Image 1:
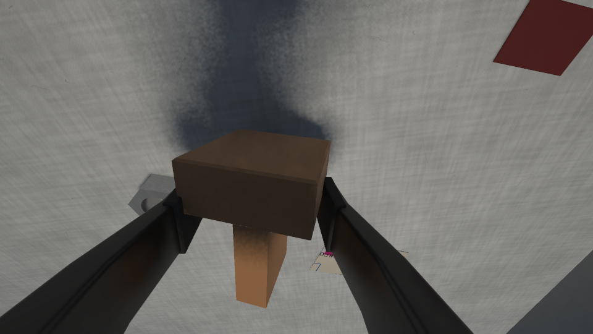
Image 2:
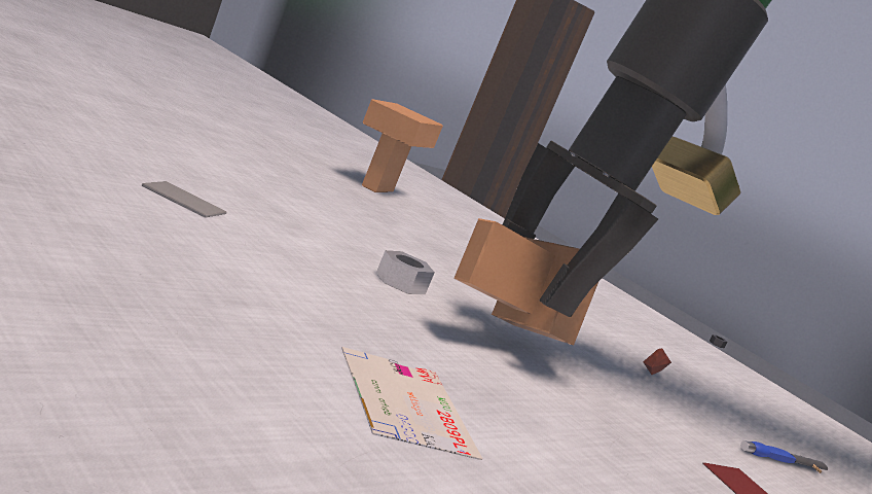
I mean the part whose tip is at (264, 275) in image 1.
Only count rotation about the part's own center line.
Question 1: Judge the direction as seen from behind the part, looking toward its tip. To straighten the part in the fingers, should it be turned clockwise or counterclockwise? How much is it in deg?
18° counterclockwise

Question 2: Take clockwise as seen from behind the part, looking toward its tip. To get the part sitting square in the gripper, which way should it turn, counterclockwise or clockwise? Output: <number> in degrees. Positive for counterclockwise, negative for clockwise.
18
